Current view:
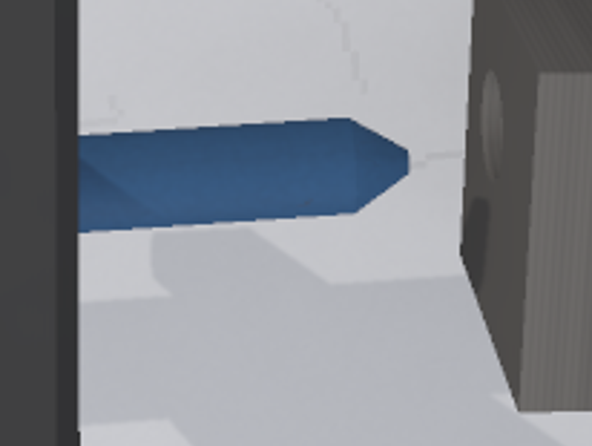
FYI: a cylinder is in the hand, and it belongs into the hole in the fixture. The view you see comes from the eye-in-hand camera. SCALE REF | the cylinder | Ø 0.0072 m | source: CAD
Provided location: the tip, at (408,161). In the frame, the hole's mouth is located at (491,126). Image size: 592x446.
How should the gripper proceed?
Tilt the cylinder's back end 3° up in the image, pivoting on its tip. Move the cylinder 2.6 mm up in the image and 5.8 mm farther from the camera. Then slide it straight in.
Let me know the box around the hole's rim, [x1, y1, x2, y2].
[482, 73, 501, 179]
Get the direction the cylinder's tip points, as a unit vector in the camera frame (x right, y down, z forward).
[0.99, -0.06, 0.08]
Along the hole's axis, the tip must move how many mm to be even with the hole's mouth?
7.5 mm
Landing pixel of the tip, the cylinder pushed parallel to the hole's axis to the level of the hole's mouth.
(506,160)
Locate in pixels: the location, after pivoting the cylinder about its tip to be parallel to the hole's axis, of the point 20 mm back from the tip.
(139,165)
